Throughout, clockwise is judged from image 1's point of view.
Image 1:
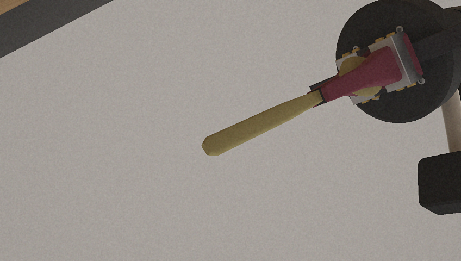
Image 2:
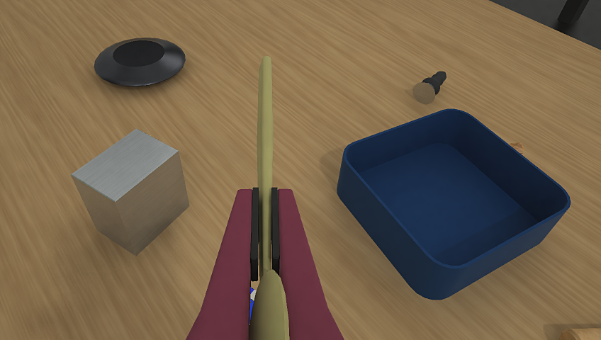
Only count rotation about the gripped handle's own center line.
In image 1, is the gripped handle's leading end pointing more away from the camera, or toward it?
toward
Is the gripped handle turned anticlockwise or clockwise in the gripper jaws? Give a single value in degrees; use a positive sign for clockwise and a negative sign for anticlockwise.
-14
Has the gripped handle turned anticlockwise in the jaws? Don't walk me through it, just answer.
yes
